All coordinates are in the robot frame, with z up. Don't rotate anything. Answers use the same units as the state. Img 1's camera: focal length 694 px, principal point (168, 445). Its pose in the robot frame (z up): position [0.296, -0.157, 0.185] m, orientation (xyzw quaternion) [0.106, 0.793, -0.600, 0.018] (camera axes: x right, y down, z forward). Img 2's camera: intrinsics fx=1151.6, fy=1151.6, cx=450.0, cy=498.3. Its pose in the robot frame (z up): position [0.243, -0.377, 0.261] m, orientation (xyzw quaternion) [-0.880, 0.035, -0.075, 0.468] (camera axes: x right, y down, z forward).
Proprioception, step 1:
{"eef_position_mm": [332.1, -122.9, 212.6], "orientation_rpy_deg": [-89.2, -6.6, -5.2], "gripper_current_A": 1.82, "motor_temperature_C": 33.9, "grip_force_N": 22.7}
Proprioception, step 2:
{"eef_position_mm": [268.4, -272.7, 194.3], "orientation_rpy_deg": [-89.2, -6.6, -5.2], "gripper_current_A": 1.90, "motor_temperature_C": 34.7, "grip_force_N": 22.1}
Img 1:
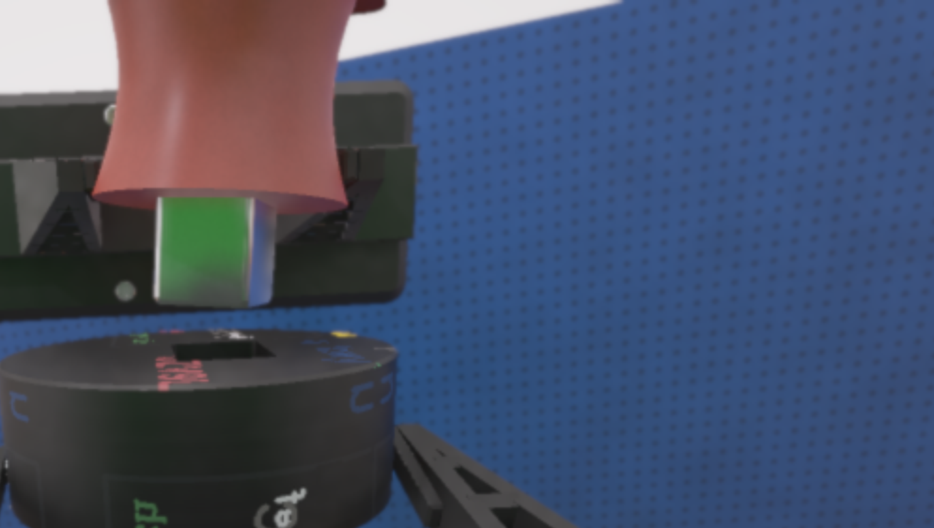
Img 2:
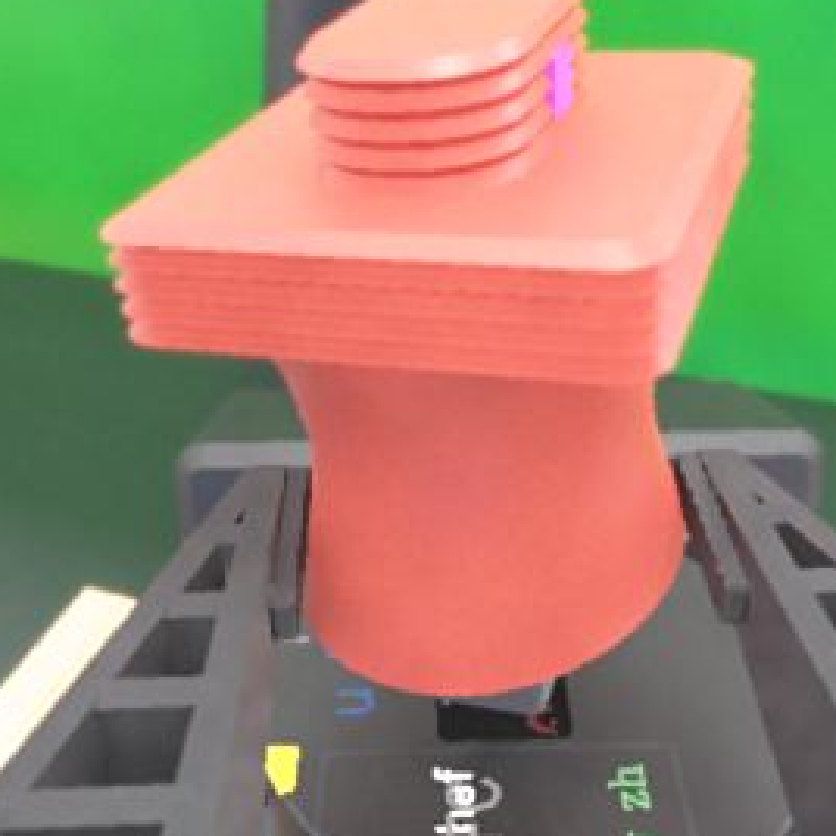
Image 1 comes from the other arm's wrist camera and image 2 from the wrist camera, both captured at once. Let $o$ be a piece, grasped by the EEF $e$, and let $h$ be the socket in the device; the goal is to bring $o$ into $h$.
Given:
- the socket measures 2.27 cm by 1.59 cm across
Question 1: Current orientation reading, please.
[-89.2, -6.6, -5.2]
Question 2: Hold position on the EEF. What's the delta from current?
[0.0, 0.0, 0.0]
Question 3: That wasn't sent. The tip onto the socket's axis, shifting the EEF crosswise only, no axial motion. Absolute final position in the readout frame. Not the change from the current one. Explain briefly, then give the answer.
Now at [268.4, -272.7, 194.3]
Move by [0.3, 3.1, 0.0]
x: 268.4 + 0.3 = 268.7
y: -272.7 + 3.1 = -269.6
z: 194.3 + 0.0 = 194.3
So: [268.7, -269.6, 194.3]
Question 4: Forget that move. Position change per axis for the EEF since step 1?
[-63.7, -149.8, -18.3]
